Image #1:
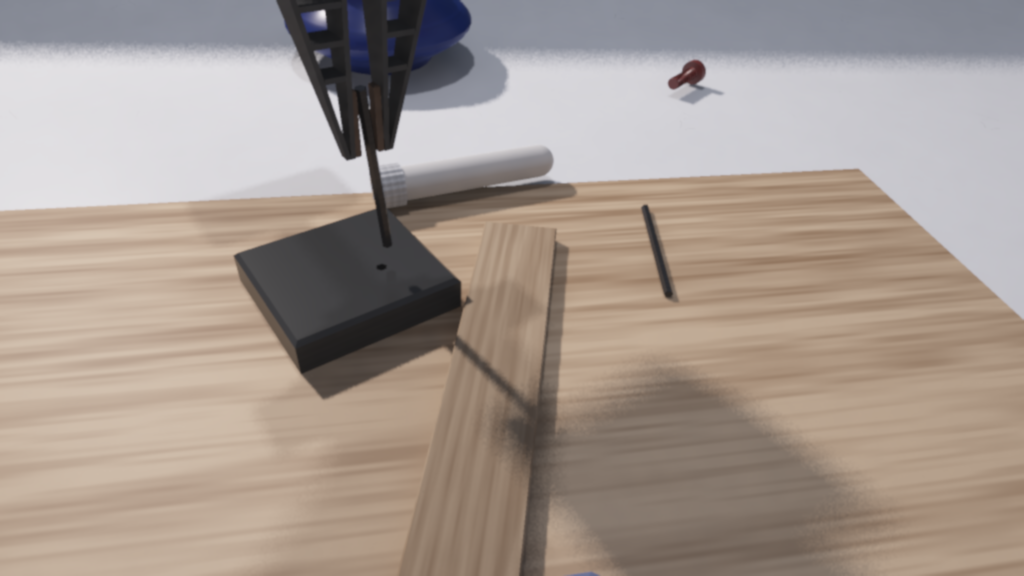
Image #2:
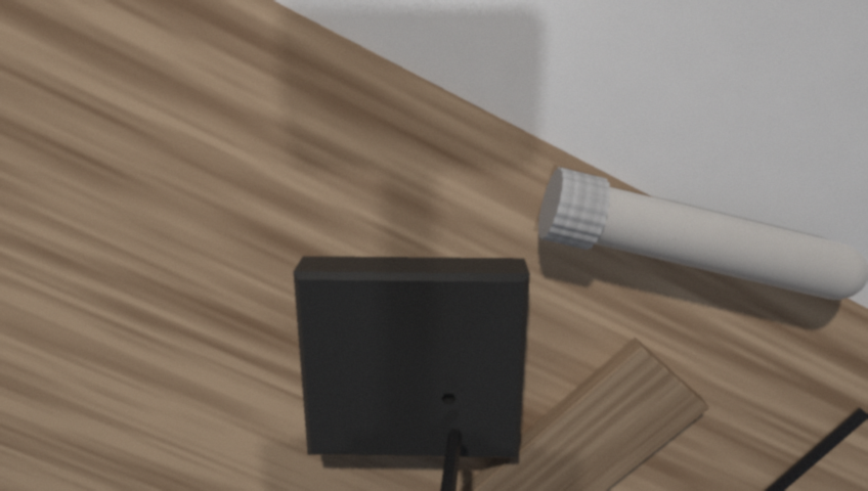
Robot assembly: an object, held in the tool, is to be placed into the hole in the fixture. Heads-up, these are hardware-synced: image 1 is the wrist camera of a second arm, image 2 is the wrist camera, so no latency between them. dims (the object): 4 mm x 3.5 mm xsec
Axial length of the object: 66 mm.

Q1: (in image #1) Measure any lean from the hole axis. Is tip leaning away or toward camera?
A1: away
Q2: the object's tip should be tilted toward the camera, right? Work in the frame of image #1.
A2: yes
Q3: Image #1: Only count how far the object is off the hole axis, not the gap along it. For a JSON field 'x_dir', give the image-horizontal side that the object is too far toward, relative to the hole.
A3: right
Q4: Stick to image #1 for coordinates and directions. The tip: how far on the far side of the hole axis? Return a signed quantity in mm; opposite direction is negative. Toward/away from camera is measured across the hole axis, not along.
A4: -2
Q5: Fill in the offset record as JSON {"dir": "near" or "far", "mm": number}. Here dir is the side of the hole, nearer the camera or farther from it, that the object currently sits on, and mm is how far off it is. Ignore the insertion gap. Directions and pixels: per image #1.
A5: {"dir": "near", "mm": 2}
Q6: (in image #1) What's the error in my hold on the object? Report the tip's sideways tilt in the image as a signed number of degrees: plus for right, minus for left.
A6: 4°
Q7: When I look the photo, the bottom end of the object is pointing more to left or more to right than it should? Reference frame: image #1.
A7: right
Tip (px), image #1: [387, 244]
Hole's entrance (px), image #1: [381, 267]
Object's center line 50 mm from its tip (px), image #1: [367, 131]
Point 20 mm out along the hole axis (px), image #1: [377, 224]
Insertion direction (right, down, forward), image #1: [-0.04, 0.77, 0.64]
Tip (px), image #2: [455, 433]
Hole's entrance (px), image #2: [448, 398]
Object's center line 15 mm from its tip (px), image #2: [450, 472]
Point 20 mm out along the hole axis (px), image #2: [449, 441]
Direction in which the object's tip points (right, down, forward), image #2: [0.12, -0.40, 0.91]
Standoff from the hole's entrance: 12 mm
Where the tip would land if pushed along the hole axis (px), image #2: [454, 408]
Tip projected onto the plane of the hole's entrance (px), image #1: [389, 270]
